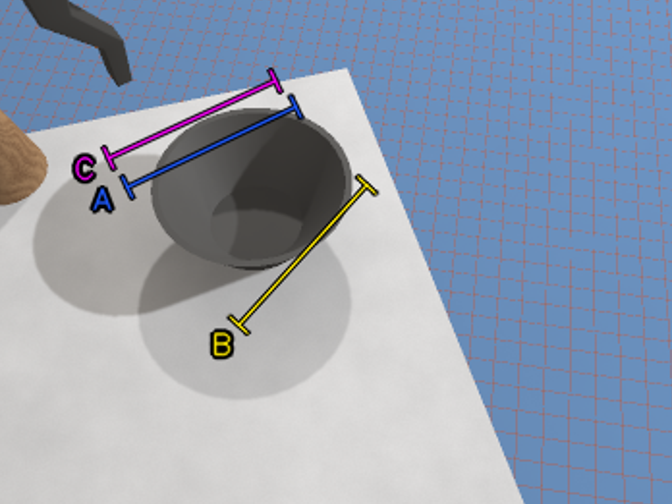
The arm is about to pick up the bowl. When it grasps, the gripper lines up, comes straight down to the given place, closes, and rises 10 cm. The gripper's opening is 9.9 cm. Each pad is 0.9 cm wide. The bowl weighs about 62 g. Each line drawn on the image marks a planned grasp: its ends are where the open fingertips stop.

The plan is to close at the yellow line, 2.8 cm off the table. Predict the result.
It slips out as the fingers close.
